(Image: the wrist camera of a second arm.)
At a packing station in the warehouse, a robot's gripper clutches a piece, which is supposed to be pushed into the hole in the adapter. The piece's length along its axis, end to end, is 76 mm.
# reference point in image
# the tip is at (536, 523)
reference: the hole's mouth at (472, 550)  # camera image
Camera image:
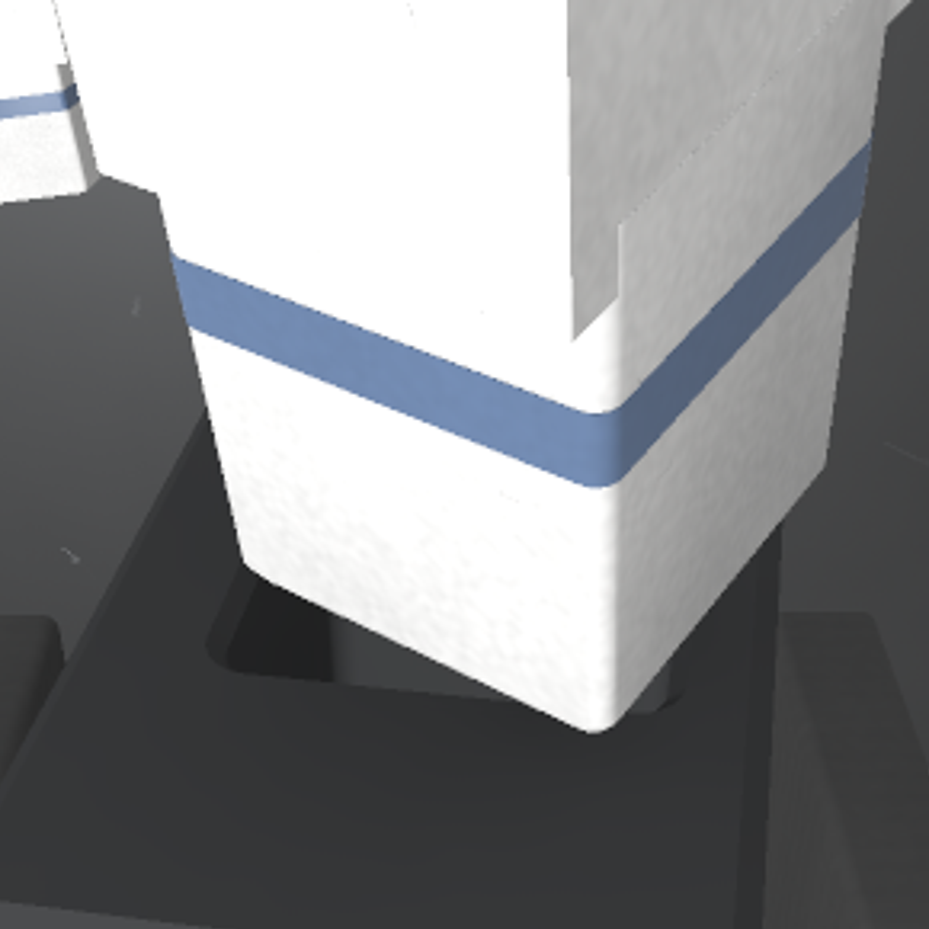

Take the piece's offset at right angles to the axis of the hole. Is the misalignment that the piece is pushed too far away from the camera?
No
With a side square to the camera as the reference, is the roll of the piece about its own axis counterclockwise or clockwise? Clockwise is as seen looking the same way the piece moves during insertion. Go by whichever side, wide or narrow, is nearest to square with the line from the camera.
clockwise
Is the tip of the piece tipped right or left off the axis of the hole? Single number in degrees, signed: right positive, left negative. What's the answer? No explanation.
3.3
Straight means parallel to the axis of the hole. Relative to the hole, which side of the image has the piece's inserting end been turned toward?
Right
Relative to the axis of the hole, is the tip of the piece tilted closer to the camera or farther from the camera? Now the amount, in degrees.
9.2° farther
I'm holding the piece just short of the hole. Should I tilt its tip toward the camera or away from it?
Toward the camera.
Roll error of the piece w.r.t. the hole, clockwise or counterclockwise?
clockwise
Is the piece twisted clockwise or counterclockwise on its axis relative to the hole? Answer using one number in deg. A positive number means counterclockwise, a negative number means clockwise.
-25.6
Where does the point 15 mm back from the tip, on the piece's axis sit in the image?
(526, 287)
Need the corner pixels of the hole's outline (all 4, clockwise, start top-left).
(317, 427), (696, 457), (665, 704), (215, 658)
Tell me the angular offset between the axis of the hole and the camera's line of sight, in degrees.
55.2
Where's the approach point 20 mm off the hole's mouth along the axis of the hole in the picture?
(473, 225)
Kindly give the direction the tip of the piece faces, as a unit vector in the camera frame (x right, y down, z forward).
[0.09, 0.61, 0.78]
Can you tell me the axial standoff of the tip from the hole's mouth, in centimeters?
0.57
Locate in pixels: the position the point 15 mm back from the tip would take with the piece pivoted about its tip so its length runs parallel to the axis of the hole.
(544, 260)
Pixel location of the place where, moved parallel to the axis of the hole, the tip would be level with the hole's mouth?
(533, 608)
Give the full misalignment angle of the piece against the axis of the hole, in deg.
9.8
